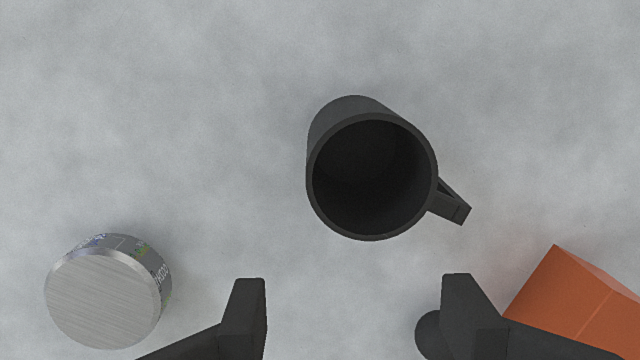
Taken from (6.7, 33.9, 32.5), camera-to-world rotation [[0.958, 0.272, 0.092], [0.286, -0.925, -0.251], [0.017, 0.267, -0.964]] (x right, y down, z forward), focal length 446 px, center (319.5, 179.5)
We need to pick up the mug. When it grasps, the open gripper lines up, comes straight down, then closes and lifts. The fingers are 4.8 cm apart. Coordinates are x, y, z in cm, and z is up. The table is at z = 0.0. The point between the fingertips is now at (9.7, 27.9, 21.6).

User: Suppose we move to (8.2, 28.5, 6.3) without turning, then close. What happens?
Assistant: It's held firmly, and lifts cleanly.
